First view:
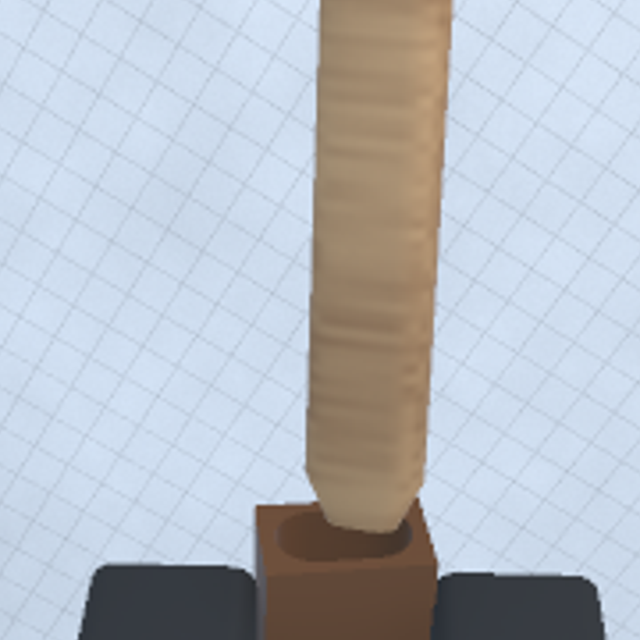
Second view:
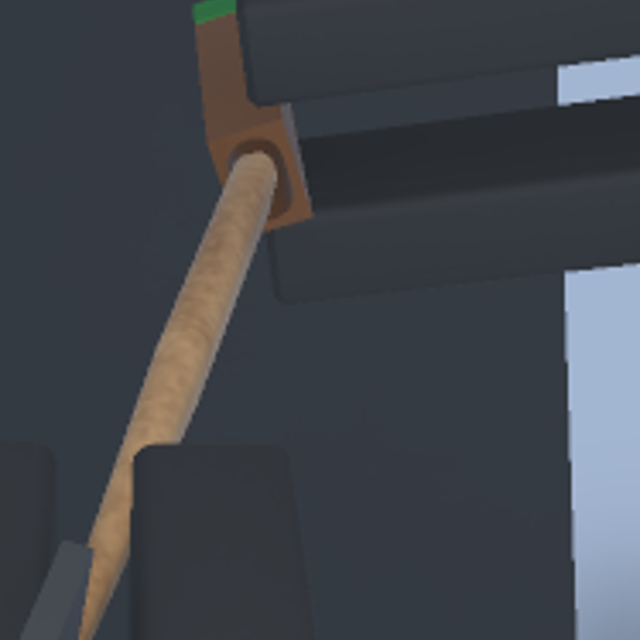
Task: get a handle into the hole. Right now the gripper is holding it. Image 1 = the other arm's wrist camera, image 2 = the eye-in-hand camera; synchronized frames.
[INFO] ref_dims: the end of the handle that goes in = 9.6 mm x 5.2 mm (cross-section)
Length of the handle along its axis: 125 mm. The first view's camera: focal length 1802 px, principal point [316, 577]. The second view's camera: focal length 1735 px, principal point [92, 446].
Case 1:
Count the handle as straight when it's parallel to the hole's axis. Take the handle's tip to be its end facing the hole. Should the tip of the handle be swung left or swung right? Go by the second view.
It should be swung left.
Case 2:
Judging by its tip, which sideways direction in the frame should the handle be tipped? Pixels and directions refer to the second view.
Left
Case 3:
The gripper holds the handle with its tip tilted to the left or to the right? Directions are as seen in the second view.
The tip is tilted to the right.
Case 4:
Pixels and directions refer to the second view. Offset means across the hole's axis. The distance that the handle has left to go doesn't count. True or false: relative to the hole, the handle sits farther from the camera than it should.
False
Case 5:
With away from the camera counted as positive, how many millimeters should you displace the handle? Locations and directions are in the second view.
1.4 mm
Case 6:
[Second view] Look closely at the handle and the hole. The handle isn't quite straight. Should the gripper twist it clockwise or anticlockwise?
anticlockwise
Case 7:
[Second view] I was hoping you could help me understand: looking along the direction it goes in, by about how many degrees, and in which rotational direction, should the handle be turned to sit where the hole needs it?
27° counterclockwise
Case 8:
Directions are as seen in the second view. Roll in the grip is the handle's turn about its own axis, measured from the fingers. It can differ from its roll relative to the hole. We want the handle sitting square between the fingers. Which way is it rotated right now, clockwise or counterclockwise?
Right now it's rotated clockwise, by 7°.
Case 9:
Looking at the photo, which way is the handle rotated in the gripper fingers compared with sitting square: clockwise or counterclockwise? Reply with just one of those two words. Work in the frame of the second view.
clockwise
